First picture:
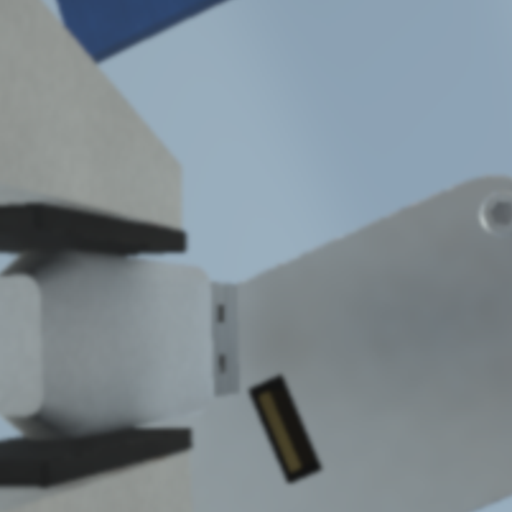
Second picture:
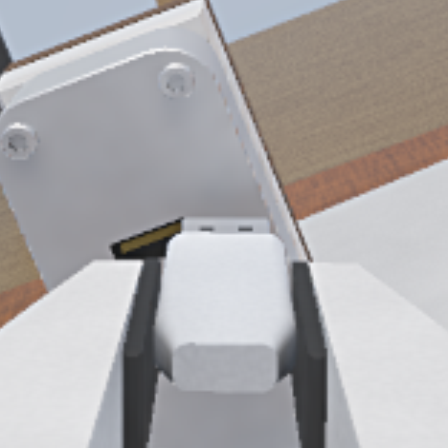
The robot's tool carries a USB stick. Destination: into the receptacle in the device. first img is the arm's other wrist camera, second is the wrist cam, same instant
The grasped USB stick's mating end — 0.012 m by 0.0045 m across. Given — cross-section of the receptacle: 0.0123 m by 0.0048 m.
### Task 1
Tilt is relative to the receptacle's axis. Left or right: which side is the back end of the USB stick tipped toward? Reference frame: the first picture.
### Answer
Left
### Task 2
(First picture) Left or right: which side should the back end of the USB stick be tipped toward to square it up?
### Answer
Right
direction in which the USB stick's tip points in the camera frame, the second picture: [0.01, -0.13, 0.99]
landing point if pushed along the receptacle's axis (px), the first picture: (240, 338)
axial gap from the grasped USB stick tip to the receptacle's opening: 8.8 mm
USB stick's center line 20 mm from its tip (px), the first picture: (150, 341)
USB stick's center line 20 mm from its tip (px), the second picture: (225, 279)
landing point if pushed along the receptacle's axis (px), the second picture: (225, 213)
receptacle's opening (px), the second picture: (153, 244)
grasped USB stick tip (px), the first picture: (219, 338)
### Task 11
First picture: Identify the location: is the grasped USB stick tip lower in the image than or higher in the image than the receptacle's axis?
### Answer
higher
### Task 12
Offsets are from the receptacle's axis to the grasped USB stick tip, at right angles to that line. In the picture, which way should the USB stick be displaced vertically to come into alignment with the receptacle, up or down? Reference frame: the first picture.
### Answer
Down
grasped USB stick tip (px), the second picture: (225, 233)
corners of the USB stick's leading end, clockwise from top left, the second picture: (183, 217), (269, 218), (268, 249), (183, 248)
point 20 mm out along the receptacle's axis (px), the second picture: (144, 297)
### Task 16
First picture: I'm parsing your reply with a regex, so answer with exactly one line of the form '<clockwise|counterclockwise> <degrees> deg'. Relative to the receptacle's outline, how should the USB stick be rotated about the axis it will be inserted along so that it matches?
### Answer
counterclockwise 22 deg
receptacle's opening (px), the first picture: (284, 429)
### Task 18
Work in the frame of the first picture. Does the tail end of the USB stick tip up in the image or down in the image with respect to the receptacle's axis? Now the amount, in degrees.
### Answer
1 degree down
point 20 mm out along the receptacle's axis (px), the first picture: (239, 443)
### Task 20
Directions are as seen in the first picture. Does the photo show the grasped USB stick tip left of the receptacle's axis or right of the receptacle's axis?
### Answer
left
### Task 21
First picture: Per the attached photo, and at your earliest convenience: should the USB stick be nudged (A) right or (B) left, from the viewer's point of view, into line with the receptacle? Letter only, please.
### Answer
A
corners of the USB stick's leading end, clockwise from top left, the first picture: (199, 285), (237, 283), (240, 393), (203, 393)
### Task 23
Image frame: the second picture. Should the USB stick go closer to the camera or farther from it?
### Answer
Farther
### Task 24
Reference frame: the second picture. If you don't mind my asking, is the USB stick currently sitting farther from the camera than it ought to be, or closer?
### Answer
closer
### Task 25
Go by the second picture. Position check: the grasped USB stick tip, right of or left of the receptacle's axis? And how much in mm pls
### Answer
10.3 mm right
